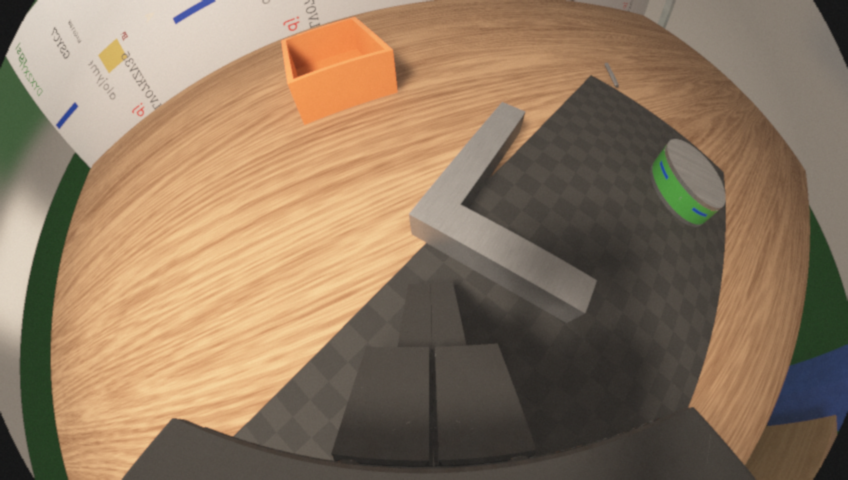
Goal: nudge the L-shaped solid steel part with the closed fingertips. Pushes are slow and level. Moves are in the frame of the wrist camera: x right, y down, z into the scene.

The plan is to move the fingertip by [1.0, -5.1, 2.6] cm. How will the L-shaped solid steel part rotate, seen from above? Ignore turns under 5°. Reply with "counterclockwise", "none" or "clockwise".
clockwise
